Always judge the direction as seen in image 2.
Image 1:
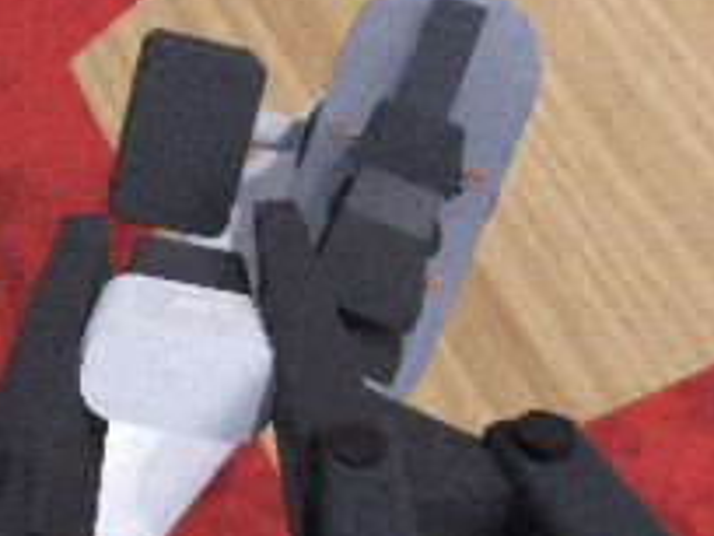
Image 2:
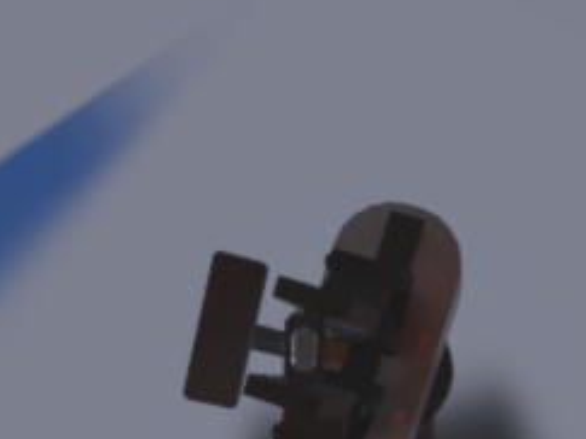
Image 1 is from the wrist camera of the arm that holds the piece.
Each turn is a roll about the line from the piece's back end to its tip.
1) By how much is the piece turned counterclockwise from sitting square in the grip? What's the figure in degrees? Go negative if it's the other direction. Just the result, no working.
15.4
